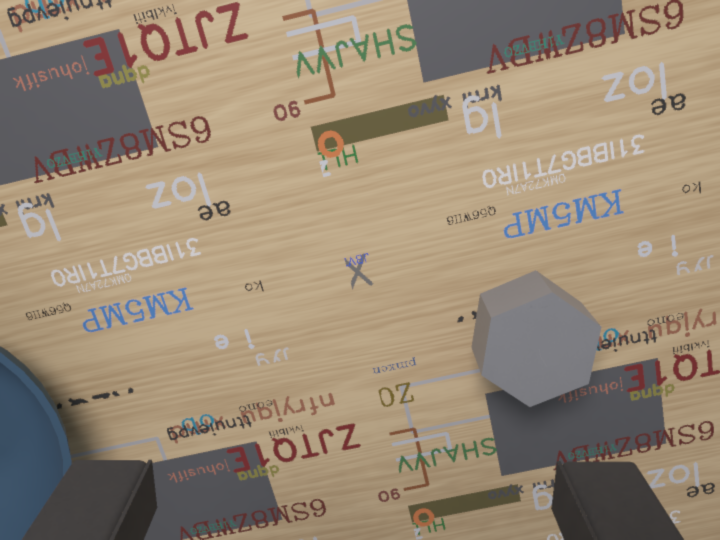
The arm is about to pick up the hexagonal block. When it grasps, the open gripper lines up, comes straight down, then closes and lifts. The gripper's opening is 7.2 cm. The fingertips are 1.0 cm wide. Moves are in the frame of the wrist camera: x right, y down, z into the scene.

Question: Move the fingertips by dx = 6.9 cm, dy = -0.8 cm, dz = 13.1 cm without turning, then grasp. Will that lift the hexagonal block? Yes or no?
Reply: Yes

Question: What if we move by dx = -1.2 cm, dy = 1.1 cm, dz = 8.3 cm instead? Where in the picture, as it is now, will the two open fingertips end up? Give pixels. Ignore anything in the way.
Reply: [196, 432] and [435, 433]
